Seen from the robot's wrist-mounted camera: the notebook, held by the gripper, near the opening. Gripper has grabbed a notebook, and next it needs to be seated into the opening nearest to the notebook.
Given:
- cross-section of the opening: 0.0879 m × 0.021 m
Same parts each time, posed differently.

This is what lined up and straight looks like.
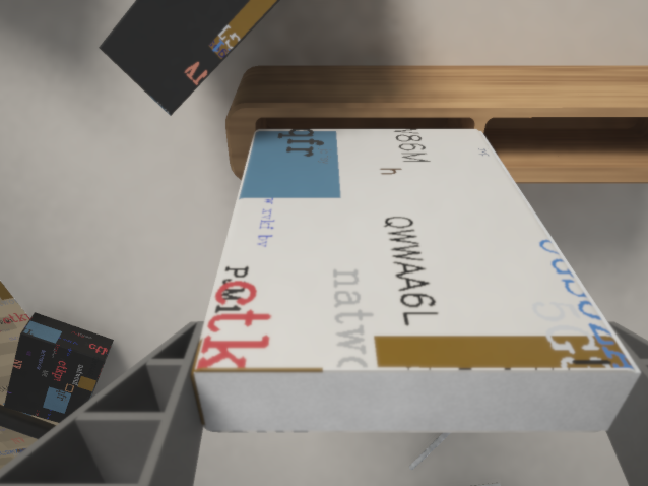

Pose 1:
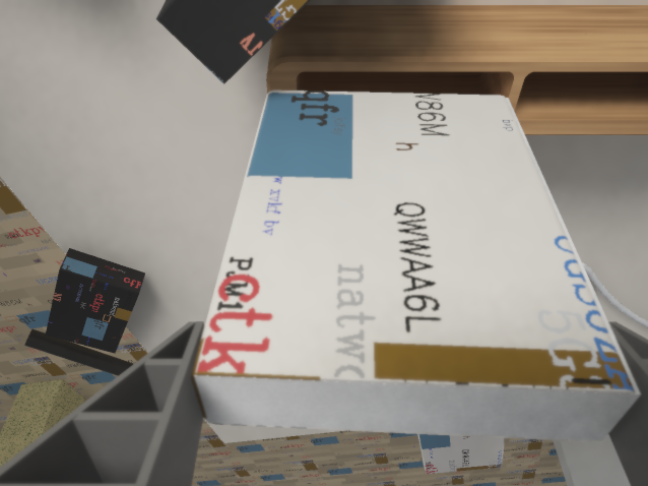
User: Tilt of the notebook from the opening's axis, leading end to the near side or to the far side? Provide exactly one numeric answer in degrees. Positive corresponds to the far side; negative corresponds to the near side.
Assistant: +3
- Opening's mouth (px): (402, 96)
